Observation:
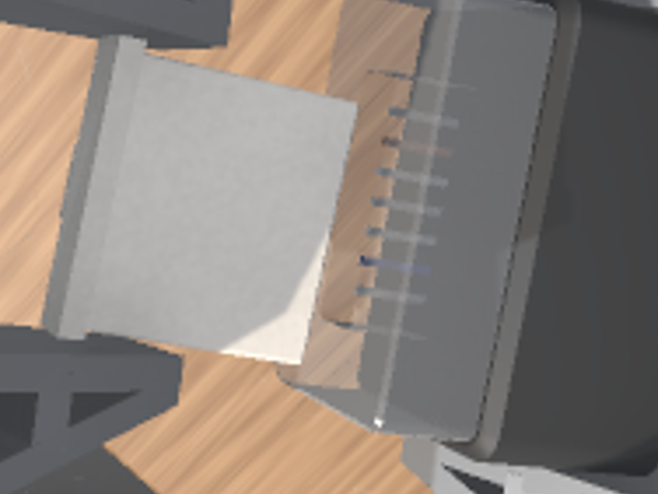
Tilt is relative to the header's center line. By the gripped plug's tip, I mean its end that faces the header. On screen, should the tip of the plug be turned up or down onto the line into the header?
up
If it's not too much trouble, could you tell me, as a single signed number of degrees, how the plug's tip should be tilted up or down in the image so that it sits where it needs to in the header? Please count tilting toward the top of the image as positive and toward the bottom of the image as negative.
+2.1°
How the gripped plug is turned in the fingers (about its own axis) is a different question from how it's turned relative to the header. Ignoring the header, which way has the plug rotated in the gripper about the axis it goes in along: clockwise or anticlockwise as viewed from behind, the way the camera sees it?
clockwise
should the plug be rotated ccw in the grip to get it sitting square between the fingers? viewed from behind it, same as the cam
yes
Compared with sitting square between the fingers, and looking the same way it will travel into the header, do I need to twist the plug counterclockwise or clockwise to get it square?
counterclockwise
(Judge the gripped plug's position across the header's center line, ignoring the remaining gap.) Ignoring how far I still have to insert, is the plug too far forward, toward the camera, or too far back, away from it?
It's too far forward.
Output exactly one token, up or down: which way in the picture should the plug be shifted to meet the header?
up
